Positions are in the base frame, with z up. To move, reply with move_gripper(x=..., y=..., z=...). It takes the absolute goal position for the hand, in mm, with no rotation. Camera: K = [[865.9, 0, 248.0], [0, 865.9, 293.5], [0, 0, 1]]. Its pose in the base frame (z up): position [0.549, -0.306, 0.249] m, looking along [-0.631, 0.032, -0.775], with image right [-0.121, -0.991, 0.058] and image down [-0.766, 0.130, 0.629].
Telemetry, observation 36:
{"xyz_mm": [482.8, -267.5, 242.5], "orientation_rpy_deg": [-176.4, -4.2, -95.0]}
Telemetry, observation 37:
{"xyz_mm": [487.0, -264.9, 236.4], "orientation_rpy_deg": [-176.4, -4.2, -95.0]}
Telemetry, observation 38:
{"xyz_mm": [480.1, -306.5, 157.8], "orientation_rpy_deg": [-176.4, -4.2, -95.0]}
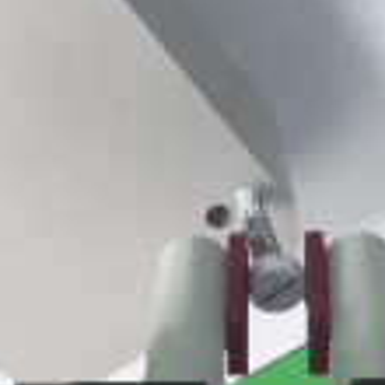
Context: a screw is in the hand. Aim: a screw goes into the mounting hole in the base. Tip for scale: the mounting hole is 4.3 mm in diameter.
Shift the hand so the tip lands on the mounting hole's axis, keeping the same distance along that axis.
move_gripper(x=476.5, y=-301.8, z=157.8)
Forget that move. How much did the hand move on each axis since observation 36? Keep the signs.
[-2.7, -39.0, -84.7]
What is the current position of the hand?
[480.1, -306.5, 157.8]
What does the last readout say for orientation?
[-176.4, -4.2, -95.0]
